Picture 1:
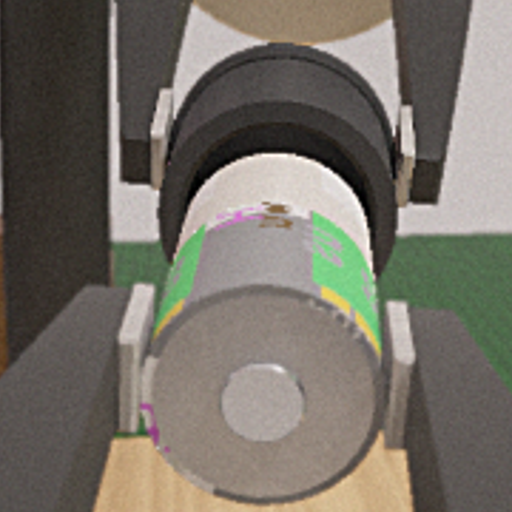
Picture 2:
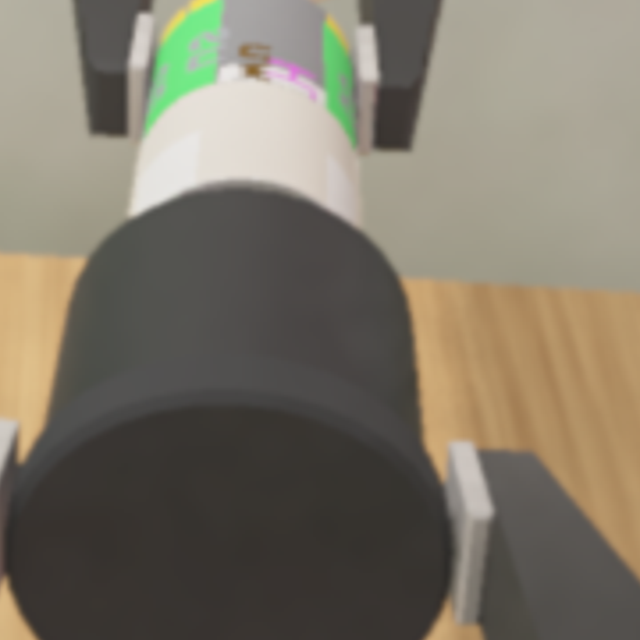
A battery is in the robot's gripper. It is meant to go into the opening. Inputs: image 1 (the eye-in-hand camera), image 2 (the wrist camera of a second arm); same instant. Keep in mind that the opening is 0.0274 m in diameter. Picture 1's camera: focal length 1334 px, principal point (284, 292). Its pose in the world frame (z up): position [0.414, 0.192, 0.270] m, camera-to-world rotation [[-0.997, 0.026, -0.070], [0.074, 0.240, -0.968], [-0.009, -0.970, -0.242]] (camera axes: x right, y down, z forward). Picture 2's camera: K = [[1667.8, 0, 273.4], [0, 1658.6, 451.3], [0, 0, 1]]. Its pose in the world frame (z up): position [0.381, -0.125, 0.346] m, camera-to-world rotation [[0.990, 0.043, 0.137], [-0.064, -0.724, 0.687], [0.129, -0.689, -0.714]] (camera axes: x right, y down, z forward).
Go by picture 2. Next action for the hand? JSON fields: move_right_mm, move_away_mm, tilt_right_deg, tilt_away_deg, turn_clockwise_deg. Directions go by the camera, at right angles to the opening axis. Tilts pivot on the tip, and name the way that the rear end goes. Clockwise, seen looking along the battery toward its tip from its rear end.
{"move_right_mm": 0.0, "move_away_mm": 0.0, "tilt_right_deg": 0, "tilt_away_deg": 0, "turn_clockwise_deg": 0}
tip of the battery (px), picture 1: (275, 242)
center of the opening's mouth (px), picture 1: (277, 219)
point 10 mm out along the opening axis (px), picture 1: (275, 241)
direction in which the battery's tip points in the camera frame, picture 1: [0.02, -0.36, 0.93]
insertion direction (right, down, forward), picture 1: [0.02, -0.37, 0.93]
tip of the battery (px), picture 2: (242, 285)
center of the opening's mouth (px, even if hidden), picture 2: (239, 340)
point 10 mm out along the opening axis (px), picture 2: (242, 287)
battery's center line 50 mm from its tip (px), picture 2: (253, 76)
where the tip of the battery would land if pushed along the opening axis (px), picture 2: (239, 340)
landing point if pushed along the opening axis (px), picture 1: (277, 218)
